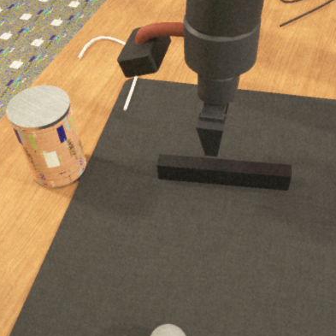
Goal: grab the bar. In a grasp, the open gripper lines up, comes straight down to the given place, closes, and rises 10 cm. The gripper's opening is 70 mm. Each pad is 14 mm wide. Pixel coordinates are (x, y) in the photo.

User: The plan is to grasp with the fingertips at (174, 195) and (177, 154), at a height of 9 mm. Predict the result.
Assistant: It's held firmly, and lifts cleanly.
